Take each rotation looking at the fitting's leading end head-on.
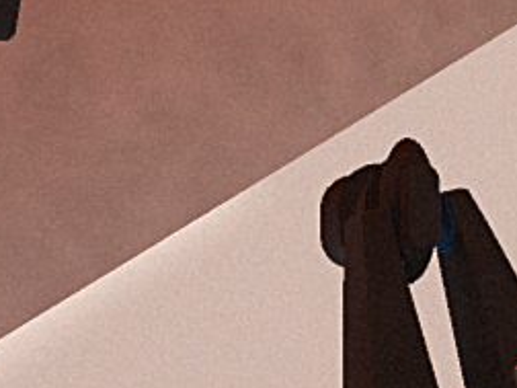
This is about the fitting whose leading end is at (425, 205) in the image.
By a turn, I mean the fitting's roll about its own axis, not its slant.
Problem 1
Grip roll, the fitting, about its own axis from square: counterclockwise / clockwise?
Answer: Clockwise

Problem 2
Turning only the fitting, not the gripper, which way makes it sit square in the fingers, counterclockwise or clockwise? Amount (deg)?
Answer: 12° counterclockwise
